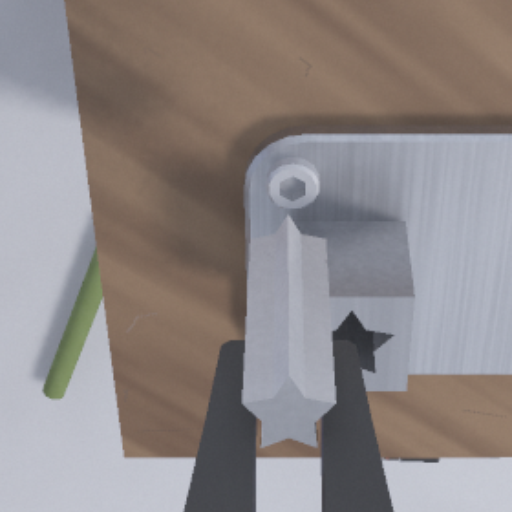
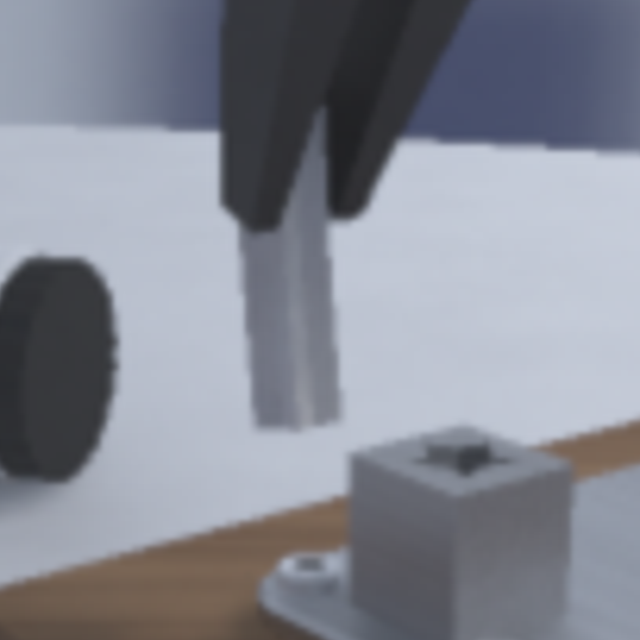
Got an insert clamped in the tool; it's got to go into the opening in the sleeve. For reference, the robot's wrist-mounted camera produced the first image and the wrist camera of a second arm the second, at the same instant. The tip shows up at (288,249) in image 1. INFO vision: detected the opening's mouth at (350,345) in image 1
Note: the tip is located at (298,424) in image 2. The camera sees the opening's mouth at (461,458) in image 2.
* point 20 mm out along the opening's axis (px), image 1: (358,478)
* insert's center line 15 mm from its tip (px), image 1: (288,325)
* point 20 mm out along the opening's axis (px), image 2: (471,224)
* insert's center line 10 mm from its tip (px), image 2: (289,309)
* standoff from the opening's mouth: 0.8 mm
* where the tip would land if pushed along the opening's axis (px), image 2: (298,432)
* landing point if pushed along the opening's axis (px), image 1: (288,245)
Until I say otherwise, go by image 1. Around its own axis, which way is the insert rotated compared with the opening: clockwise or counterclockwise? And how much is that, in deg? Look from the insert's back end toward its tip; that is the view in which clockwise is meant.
0°
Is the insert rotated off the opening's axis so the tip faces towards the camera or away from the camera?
away
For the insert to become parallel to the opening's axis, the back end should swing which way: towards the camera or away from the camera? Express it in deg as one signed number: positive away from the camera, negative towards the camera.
9
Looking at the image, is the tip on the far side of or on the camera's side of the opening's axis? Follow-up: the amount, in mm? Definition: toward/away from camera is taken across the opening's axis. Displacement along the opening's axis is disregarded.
14.0 mm to the camera's side
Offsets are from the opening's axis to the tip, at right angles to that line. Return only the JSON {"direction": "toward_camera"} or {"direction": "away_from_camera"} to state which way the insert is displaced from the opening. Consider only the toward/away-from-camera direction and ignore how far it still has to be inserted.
{"direction": "toward_camera"}
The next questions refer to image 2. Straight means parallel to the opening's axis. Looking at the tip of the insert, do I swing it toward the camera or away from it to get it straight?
Away
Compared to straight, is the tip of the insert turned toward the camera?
Yes
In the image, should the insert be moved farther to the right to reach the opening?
Yes
